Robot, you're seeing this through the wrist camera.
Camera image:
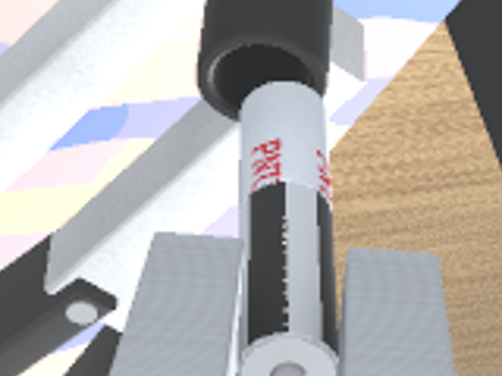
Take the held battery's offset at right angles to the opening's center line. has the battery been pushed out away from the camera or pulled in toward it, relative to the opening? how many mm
pushed out away from the camera, 4.0 mm
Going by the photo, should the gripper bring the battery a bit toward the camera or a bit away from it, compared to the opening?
A bit toward the camera, 4.0 mm.
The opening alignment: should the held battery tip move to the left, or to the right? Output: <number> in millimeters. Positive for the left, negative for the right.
+3.0
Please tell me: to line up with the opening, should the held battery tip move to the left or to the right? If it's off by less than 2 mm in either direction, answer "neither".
left
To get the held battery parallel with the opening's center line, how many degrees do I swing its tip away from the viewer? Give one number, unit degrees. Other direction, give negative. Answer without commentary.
-11
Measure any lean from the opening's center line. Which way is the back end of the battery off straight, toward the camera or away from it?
Toward the camera, by 11°.
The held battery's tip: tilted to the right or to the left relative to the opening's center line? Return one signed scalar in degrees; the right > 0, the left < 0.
-4
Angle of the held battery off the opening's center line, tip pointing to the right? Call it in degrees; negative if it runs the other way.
-4
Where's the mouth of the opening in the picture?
[261, 82]
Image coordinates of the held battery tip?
[283, 114]
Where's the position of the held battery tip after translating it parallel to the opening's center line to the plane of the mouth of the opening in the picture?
[284, 108]
